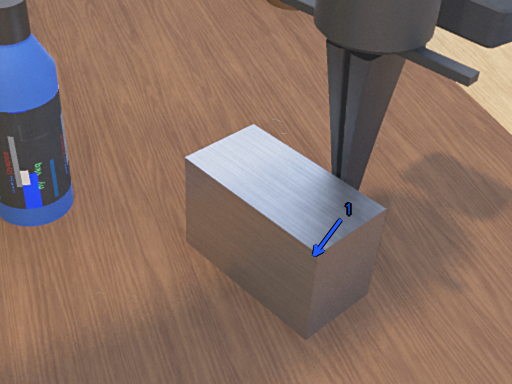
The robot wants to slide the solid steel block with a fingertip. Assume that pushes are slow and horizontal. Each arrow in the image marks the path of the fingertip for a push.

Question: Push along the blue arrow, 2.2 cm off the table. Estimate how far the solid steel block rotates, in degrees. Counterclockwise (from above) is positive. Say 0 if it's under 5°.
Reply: -27

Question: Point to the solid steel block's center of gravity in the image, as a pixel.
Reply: [278, 226]
